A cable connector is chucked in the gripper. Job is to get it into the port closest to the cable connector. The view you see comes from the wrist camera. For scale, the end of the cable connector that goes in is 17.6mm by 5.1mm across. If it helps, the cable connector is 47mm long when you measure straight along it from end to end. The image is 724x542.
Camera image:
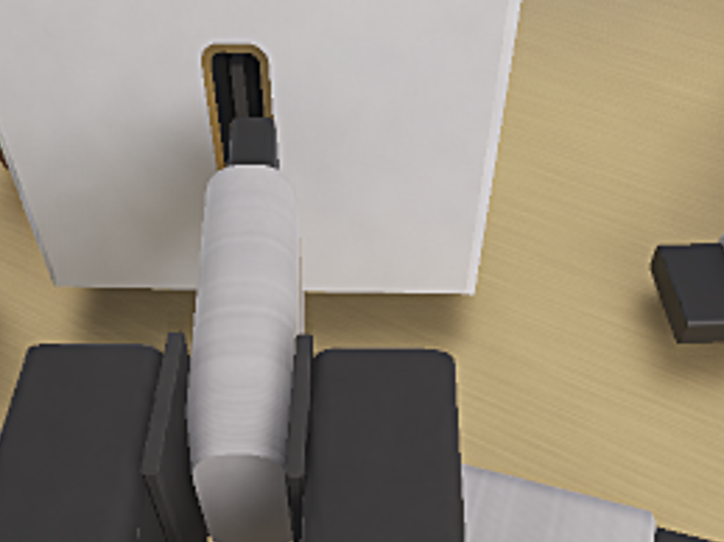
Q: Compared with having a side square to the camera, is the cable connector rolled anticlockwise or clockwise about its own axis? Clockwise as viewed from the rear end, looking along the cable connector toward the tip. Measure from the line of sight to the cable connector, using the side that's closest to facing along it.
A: Anticlockwise
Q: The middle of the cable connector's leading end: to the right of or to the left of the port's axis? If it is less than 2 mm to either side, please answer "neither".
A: Right
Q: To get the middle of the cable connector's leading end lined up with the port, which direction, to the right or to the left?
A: Left
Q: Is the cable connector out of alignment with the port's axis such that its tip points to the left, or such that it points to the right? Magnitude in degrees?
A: 3.4° left
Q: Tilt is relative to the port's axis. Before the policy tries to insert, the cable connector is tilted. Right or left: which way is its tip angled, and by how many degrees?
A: Left, 3.4 degrees
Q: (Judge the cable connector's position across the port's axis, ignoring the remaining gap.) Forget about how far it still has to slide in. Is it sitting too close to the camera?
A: No
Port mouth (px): (242, 123)
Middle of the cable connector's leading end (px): (259, 179)
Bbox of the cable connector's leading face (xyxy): [230, 115, 285, 235]
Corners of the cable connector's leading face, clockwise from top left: (230, 116), (275, 115), (285, 234), (246, 235)
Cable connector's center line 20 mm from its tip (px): (254, 298)
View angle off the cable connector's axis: 38.7°
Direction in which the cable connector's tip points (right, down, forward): [-0.03, -0.84, 0.54]
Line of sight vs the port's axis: 34.3°
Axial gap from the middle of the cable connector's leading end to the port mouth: 7.3 mm
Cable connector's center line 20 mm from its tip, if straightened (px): (244, 294)
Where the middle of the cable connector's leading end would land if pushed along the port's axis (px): (264, 143)
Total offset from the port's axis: 3.8 mm
